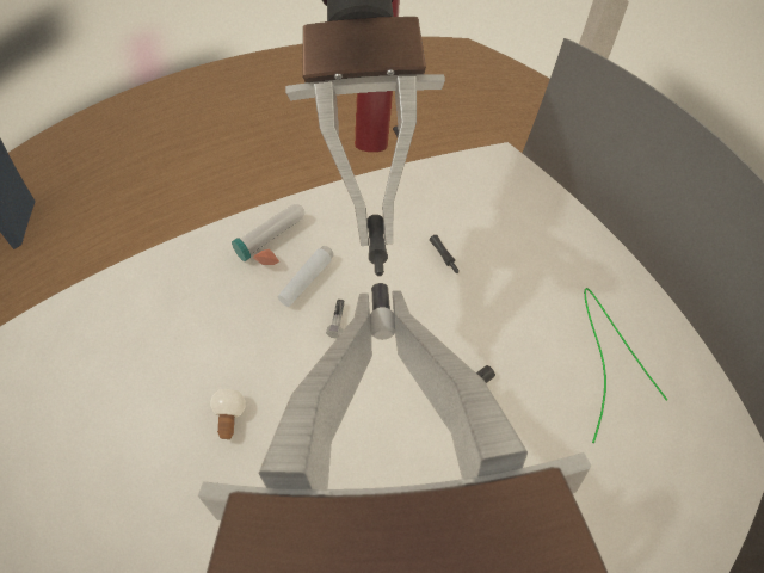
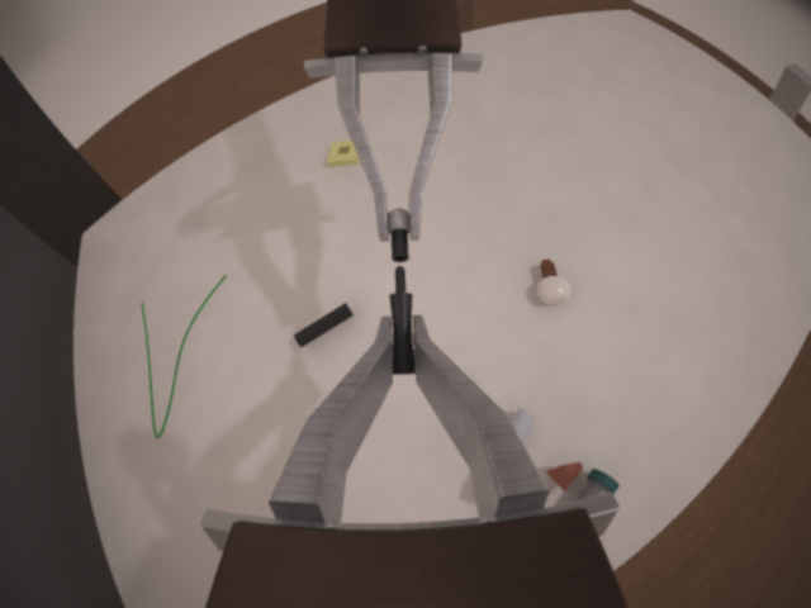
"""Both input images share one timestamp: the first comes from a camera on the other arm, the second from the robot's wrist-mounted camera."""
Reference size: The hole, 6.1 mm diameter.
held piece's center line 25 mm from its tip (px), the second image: (401, 315)
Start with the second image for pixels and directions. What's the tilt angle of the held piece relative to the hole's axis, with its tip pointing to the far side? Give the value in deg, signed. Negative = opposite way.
-7.1
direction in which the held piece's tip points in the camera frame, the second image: [-0.04, -0.96, 0.26]
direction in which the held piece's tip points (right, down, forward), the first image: [0.06, 0.69, -0.72]
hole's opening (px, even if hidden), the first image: (379, 288)
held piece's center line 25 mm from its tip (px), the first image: (377, 246)
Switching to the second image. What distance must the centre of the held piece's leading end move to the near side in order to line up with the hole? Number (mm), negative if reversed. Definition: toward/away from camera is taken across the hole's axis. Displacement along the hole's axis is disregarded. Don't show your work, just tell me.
-3.5
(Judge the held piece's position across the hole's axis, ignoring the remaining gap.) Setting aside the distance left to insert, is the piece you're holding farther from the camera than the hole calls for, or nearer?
Nearer
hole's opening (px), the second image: (400, 258)
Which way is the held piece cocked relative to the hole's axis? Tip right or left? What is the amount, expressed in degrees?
0.1° left
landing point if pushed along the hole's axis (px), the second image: (399, 255)
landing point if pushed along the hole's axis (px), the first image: (380, 284)
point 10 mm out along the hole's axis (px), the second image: (400, 275)
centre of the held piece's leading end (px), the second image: (399, 267)
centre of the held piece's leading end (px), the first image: (379, 274)
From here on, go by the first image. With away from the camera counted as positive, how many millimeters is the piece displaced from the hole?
-3.5 mm
